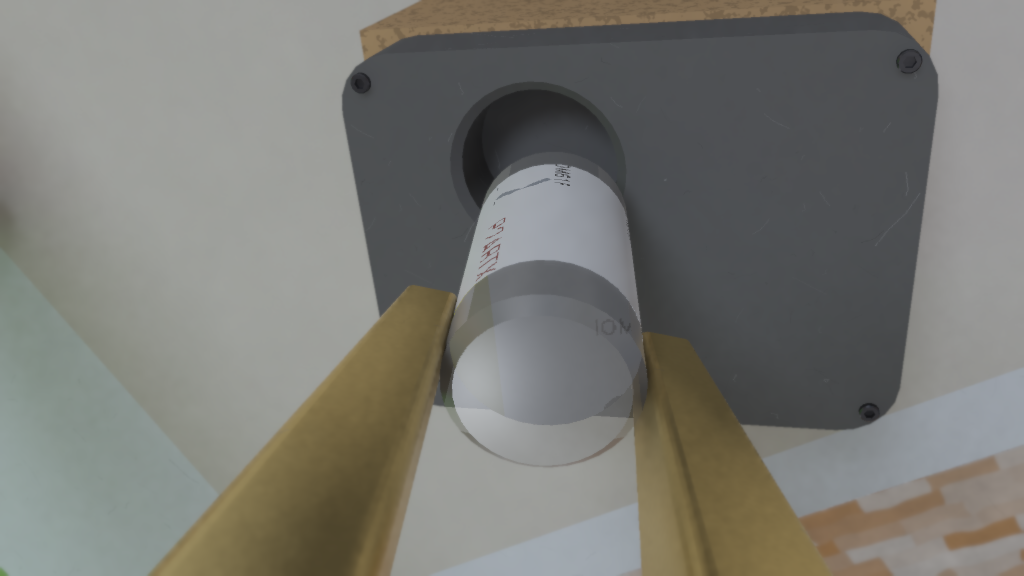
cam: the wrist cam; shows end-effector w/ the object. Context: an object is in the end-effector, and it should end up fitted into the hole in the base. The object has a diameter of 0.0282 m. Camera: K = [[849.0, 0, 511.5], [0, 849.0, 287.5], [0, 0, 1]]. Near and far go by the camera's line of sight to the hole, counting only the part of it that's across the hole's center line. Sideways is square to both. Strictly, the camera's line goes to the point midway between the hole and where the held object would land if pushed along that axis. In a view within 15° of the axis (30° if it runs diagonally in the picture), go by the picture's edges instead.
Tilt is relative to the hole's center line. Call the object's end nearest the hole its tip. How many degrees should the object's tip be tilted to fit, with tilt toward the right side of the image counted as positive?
8.5°
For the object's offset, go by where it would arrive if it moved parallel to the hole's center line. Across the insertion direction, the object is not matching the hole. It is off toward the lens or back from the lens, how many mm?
Back from the lens, 2.8 mm.
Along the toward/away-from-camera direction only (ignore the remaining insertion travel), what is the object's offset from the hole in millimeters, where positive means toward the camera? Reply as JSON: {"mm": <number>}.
{"mm": -2.8}
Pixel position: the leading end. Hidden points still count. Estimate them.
(553,217)
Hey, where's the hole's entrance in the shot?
(536,171)
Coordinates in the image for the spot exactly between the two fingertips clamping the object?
(545,329)
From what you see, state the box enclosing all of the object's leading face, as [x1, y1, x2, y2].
[492, 158, 615, 272]
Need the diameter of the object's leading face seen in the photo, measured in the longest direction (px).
123
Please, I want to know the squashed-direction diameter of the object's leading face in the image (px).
113
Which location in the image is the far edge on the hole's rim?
(502,233)
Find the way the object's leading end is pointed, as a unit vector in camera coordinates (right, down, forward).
[0.07, -0.47, 0.88]
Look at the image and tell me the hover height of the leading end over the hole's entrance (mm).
9.1
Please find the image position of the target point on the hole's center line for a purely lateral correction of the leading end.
(526,187)
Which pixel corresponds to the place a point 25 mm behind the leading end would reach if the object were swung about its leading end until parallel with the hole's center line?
(526,273)
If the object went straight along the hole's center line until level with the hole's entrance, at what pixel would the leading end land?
(562,200)
